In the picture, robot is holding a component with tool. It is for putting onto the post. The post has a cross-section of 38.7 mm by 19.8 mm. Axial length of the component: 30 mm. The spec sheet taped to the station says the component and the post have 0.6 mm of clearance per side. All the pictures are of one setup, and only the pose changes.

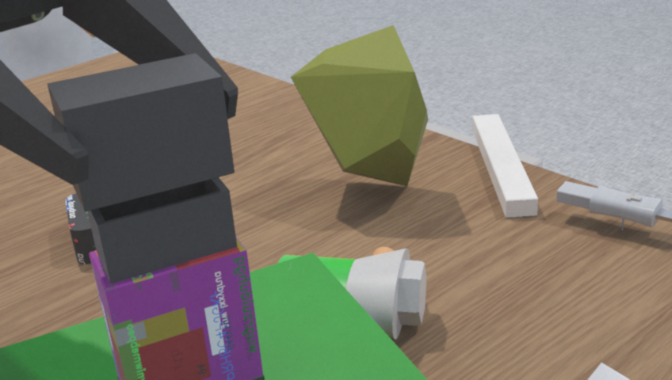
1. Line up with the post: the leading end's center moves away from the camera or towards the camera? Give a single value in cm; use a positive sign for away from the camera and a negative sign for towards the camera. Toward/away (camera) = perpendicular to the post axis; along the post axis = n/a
0.0

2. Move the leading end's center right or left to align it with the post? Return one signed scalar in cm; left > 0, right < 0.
0.0

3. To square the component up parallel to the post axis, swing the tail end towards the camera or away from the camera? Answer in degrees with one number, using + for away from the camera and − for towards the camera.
0
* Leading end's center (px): (151,176)
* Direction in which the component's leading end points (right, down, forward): [0.07, 0.88, 0.46]

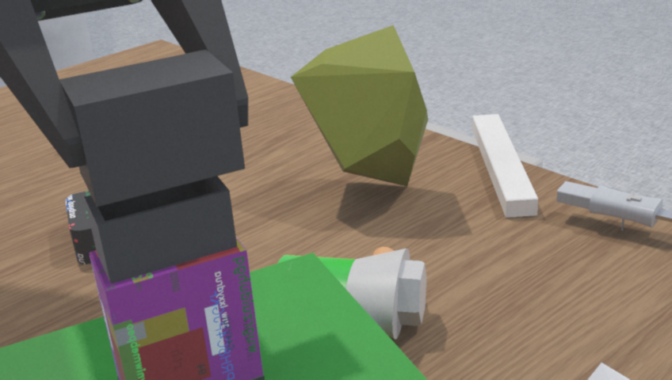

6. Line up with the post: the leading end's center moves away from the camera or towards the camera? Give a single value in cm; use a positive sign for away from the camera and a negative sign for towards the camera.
-0.1

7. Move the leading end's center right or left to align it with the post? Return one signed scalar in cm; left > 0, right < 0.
0.3

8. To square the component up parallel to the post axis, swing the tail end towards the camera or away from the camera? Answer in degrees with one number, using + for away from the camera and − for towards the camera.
0
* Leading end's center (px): (162,171)
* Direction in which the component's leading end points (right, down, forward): [0.07, 0.88, 0.46]

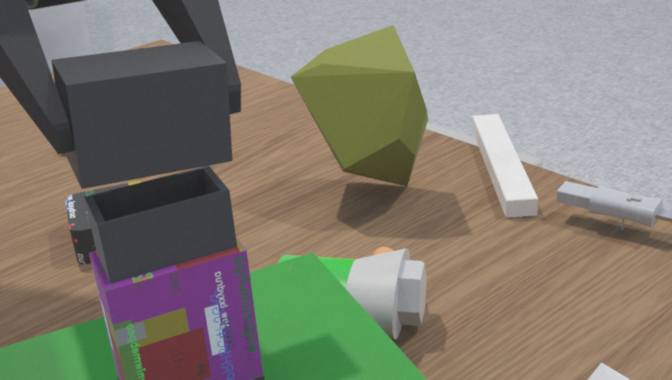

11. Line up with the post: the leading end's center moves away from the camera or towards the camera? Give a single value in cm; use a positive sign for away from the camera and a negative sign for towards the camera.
-0.3

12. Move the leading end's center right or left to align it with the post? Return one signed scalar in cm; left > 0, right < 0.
0.0

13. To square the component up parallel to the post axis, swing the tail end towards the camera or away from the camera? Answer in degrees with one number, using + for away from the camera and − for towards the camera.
-1
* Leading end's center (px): (148,159)
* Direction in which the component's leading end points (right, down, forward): [0.00, 0.90, 0.44]

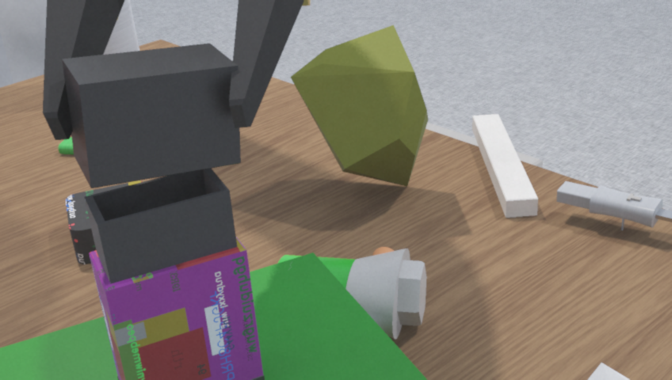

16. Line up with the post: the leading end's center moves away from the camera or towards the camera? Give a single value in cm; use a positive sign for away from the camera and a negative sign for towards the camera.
-0.3

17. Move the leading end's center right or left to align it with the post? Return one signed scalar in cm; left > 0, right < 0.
0.2

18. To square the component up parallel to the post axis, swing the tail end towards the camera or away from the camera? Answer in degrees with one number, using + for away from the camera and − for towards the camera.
-1
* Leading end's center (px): (157,160)
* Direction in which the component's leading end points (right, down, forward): [-0.02, 0.90, 0.43]

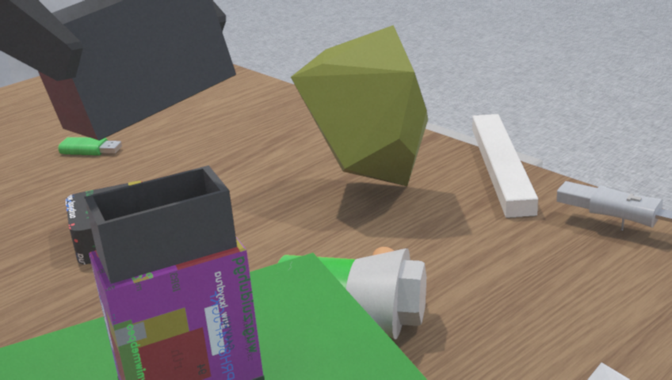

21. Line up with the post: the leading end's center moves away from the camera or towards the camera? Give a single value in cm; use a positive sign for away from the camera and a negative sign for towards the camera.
0.5

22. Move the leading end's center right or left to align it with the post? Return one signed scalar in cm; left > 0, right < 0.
0.3

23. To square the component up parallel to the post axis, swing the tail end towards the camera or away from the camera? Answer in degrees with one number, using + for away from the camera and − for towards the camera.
-5
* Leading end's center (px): (150,102)
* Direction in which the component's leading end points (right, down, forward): [0.26, 0.87, 0.41]

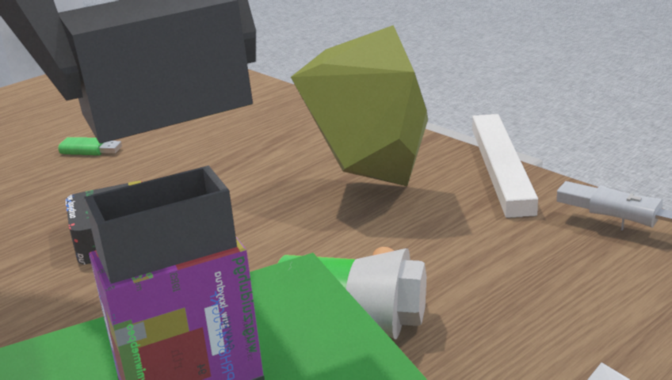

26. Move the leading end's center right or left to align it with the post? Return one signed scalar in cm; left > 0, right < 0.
0.7

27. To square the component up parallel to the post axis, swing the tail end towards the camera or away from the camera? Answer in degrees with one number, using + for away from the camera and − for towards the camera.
0
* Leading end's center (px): (166,109)
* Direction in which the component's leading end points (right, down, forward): [0.09, 0.88, 0.47]

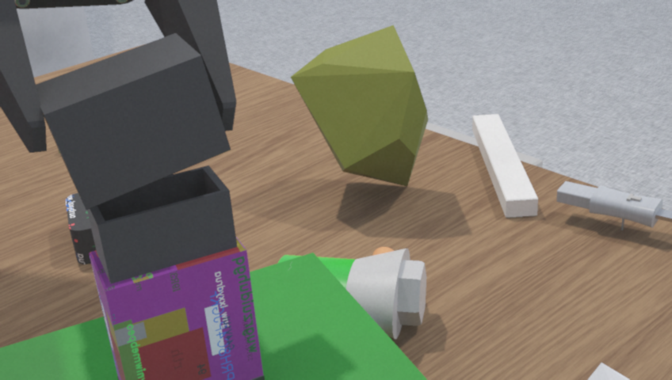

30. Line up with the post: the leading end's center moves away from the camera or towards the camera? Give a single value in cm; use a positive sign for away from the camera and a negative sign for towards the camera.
0.0

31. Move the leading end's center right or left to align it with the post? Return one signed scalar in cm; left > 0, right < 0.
0.0

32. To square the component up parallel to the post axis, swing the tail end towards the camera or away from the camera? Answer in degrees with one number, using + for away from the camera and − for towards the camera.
2
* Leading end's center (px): (149,163)
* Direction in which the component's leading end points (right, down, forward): [0.21, 0.83, 0.52]

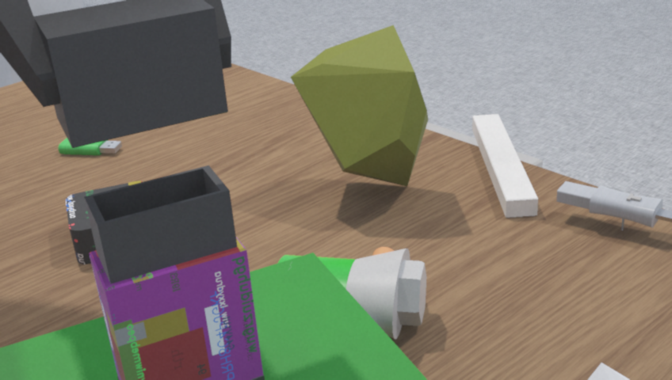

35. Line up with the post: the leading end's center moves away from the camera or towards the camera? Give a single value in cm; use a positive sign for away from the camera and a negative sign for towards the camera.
0.0

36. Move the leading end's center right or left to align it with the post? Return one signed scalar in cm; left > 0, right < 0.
0.0

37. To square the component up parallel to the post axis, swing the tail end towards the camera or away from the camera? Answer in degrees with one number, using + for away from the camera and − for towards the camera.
0
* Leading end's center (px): (142,115)
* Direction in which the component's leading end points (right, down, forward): [0.07, 0.88, 0.46]
